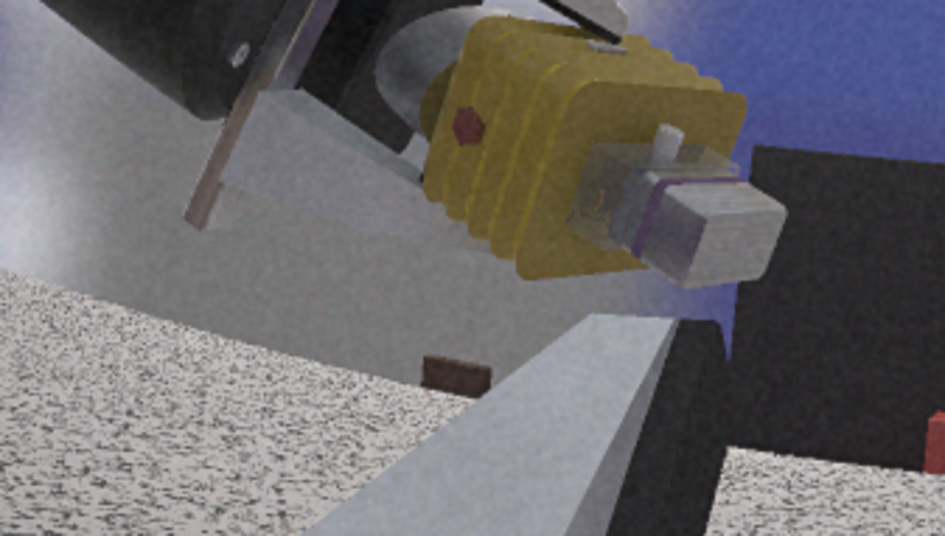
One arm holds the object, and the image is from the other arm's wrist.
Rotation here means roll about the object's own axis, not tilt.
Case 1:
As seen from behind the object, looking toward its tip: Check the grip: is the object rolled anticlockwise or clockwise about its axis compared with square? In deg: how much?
Clockwise, 13°
